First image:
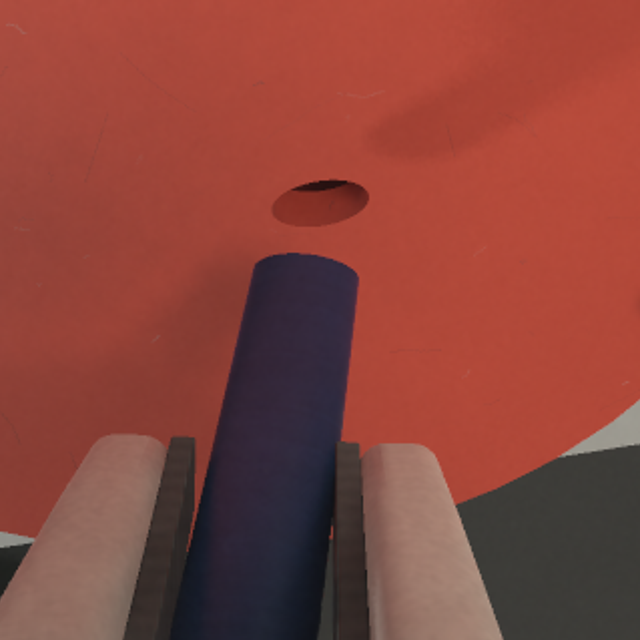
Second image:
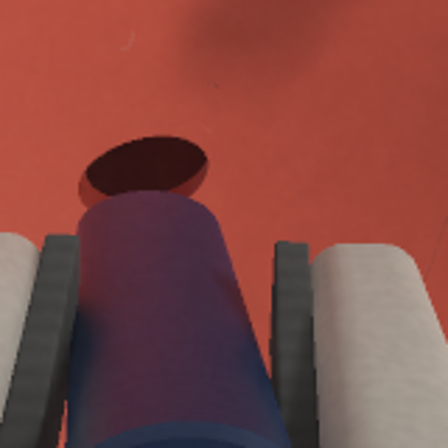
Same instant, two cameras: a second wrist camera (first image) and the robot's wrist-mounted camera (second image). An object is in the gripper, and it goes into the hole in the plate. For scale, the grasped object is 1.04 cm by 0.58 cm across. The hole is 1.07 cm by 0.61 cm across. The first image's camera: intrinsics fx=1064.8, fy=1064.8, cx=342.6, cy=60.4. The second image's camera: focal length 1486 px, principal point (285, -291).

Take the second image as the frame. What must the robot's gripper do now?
Swing the object's back end 5 degrees left, pivoting on its tip. Roll it 17 degrees counterclockwise, as seen from its back end. Shift the object 1.1 mm left and 0.9 mm up in the image. Then guide it straight in.
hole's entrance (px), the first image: (320, 203)
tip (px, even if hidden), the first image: (306, 271)
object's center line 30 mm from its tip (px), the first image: (256, 562)
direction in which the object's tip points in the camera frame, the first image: [0.09, -0.55, 0.83]
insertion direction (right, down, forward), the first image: [0.00, -0.53, 0.85]
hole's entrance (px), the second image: (143, 177)
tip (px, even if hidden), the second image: (148, 229)
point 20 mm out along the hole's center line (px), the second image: (123, 252)
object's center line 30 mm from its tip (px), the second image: (168, 375)
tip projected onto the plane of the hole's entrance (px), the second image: (157, 189)
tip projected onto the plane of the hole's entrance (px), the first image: (309, 196)
